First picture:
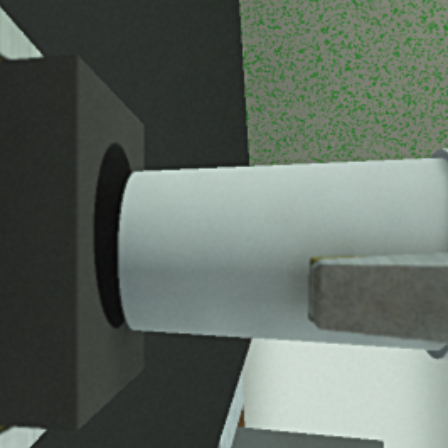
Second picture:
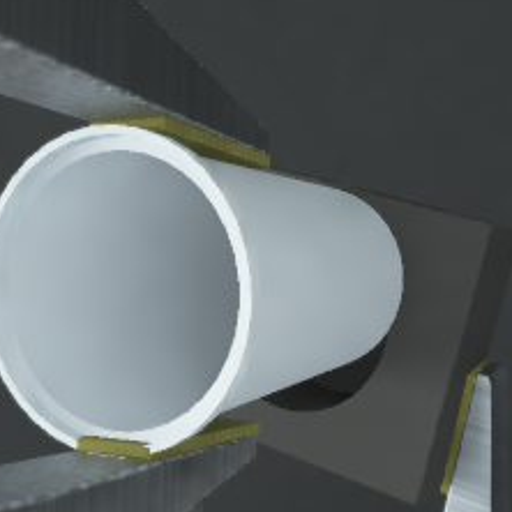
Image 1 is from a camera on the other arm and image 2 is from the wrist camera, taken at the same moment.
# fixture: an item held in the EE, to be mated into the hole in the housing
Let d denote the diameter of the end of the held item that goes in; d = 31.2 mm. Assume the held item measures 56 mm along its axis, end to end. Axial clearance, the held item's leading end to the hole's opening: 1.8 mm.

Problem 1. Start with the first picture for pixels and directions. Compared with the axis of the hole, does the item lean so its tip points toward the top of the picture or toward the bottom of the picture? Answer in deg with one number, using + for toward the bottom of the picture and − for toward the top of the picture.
-1
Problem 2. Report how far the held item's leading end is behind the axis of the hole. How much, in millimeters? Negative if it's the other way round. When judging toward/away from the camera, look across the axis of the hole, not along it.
8
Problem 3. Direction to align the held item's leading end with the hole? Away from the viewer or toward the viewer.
toward
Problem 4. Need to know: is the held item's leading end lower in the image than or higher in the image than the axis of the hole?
lower
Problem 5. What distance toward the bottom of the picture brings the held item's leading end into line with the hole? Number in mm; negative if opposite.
-3
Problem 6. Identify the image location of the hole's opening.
(118, 236)
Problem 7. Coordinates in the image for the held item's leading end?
(137, 251)
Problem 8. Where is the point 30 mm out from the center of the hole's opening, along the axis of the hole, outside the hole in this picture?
(285, 235)
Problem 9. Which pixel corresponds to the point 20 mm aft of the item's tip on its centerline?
(239, 252)
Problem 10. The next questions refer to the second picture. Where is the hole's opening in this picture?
(298, 316)
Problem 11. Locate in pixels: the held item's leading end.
(317, 278)
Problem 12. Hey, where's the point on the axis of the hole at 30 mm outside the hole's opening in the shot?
(204, 329)
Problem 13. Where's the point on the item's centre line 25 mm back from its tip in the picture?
(245, 283)
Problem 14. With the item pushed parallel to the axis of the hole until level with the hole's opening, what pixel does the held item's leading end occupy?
(322, 277)
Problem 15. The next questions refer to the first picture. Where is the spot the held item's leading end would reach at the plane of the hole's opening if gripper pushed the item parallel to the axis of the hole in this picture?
(128, 251)
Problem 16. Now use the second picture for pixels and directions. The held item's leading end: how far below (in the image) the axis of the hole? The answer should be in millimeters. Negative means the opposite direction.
-6
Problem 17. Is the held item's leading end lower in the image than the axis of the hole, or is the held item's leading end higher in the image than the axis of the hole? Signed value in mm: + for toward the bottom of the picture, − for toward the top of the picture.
-6
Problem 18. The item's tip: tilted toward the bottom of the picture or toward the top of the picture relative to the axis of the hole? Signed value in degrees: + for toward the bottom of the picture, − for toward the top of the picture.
0
